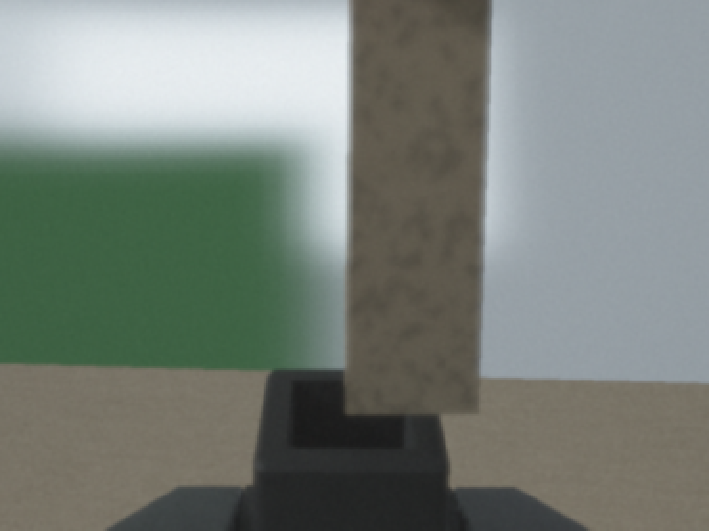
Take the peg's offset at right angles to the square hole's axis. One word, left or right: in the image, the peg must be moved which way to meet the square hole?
left
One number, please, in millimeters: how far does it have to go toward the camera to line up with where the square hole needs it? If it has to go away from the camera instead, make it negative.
-3 mm
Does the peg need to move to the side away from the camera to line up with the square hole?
Yes
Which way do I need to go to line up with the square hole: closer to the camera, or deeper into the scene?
Deeper into the scene.
